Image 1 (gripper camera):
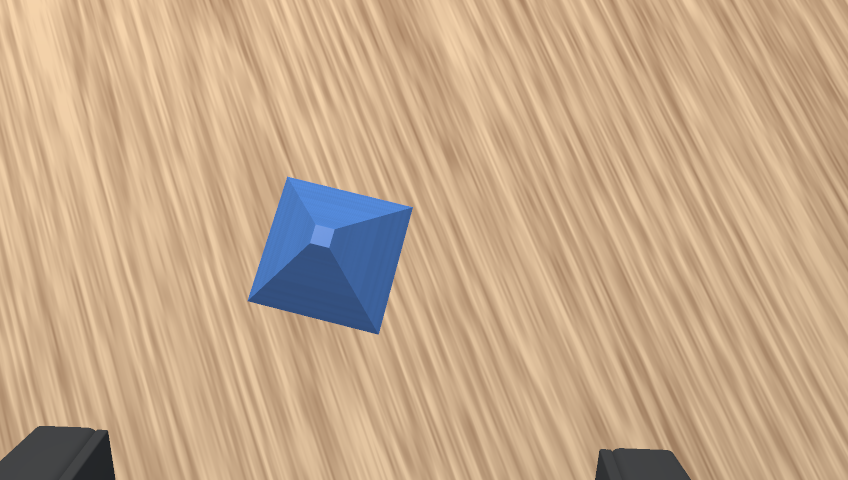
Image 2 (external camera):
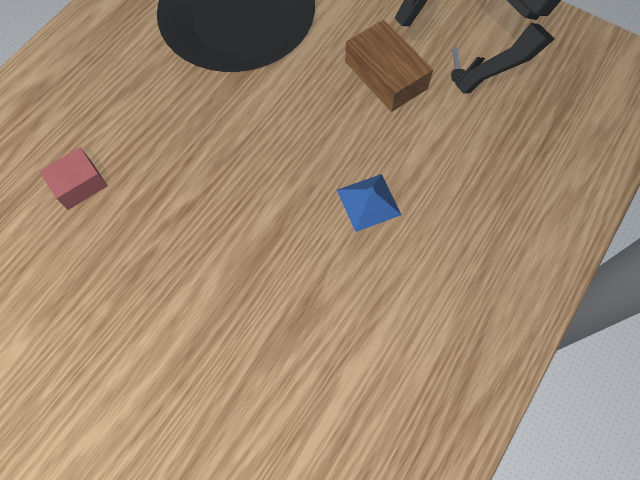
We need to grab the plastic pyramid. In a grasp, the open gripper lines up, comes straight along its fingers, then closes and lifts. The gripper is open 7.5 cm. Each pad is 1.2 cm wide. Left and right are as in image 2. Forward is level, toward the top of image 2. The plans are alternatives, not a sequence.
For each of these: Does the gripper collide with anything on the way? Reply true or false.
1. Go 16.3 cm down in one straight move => true
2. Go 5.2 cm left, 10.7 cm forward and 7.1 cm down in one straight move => false
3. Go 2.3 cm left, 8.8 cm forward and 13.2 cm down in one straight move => true
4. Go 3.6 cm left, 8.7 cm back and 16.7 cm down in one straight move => true
